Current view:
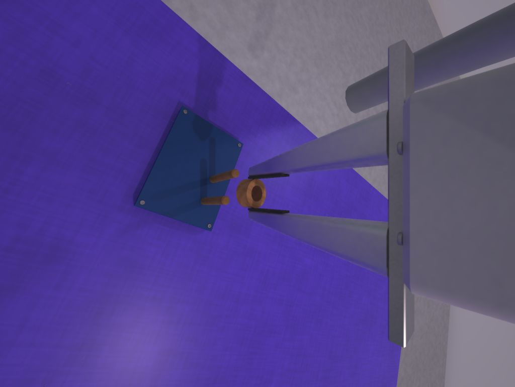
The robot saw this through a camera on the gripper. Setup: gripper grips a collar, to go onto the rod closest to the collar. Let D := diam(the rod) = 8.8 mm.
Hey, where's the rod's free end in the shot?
[226, 200]
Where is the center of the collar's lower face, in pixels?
[246, 193]
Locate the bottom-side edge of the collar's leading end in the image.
[246, 207]
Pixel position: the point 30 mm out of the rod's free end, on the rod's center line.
[241, 199]
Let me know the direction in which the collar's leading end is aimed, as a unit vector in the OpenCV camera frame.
[-0.75, -0.02, 0.66]
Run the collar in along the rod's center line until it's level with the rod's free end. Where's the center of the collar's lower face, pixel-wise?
[224, 195]
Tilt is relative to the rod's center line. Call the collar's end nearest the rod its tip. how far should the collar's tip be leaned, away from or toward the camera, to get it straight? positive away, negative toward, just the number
+15°
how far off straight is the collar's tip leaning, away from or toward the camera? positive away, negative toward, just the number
-15°
